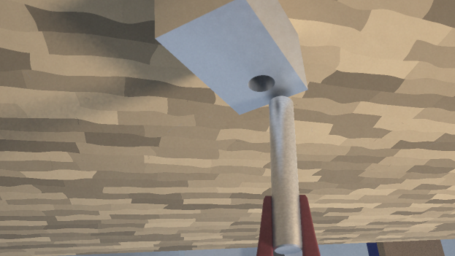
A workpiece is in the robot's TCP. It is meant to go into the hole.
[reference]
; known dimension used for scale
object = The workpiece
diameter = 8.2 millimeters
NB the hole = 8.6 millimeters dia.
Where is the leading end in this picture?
[280, 103]

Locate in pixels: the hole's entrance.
[261, 83]

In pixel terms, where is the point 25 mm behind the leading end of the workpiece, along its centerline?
[283, 167]

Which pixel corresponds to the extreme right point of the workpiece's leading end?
[291, 102]

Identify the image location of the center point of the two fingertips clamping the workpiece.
[285, 197]

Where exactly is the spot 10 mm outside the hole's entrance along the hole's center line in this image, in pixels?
[265, 110]

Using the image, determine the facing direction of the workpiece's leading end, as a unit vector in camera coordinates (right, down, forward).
[-0.03, -0.89, 0.45]

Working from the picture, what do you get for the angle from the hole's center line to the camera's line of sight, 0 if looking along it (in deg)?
54

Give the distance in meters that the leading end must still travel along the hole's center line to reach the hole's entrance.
0.0017 m

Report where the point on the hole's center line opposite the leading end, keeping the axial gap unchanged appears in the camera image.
[262, 88]

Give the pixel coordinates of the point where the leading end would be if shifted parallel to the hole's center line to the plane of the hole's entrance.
[280, 98]

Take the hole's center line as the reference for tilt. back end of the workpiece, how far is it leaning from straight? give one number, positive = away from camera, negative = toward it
-6°

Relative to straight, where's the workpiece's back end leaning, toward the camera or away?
It's leaning toward the camera.

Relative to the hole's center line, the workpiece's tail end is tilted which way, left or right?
left

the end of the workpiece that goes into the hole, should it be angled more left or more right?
left

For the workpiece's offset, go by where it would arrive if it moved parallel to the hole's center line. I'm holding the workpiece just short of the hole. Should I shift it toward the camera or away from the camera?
I should shift it toward the camera.
